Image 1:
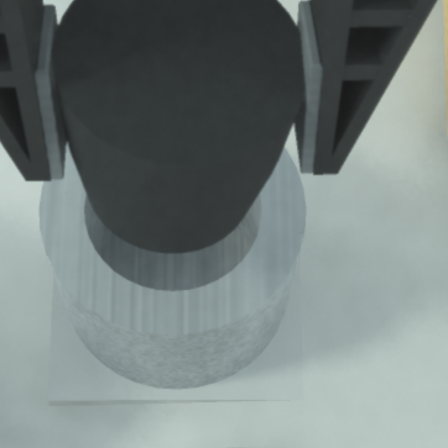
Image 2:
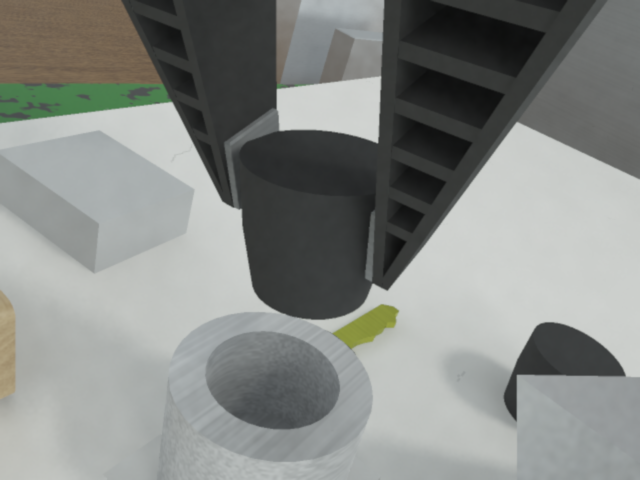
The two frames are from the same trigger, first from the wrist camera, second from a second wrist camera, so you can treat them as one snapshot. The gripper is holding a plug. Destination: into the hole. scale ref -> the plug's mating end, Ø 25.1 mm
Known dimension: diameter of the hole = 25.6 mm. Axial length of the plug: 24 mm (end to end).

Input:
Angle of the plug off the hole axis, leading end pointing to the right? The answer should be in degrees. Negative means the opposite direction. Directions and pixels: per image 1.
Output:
-5
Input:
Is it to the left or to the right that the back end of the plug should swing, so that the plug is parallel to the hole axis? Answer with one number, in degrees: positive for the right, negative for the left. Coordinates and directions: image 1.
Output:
-5
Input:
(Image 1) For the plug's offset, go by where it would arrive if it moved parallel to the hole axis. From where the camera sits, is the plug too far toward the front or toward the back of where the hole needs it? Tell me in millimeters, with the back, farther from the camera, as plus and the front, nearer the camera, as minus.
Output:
-5 mm
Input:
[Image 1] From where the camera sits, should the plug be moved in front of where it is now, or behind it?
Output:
behind
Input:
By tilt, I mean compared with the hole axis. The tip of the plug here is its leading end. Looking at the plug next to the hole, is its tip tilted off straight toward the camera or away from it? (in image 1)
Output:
Its tip is tilted off toward the camera.
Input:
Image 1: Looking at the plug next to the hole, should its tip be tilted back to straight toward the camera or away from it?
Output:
Its tip should be tilted back away from the camera.
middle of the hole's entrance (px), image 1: (173, 208)
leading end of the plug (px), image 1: (169, 179)
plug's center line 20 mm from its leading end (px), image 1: (179, 80)
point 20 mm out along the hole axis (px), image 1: (169, 140)
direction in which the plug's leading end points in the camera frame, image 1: [-0.10, 0.40, 0.91]
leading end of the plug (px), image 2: (310, 282)
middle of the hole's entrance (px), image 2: (273, 375)
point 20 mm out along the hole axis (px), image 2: (294, 289)
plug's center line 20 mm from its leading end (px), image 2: (321, 180)
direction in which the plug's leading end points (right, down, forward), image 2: [-0.10, 0.86, 0.50]
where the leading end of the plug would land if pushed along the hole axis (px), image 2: (290, 362)
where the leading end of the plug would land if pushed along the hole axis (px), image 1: (173, 240)
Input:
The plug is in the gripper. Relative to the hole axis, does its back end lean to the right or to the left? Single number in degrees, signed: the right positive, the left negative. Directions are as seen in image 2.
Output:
-6
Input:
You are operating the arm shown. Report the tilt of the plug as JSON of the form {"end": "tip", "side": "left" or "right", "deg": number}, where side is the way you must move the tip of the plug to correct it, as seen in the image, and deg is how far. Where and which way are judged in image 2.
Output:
{"end": "tip", "side": "left", "deg": 6}
